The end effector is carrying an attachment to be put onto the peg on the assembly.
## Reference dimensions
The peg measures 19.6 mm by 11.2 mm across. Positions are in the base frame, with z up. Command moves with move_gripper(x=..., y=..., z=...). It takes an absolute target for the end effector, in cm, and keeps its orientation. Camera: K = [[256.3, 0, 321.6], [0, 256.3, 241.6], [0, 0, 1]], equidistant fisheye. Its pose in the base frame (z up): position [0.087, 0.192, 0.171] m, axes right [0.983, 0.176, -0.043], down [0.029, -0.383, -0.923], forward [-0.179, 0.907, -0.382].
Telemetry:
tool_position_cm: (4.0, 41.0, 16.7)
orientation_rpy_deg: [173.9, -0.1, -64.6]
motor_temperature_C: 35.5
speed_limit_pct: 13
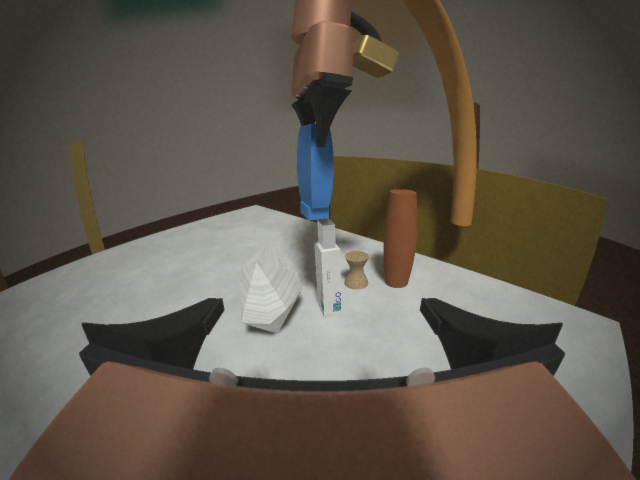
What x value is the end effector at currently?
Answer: 4.0
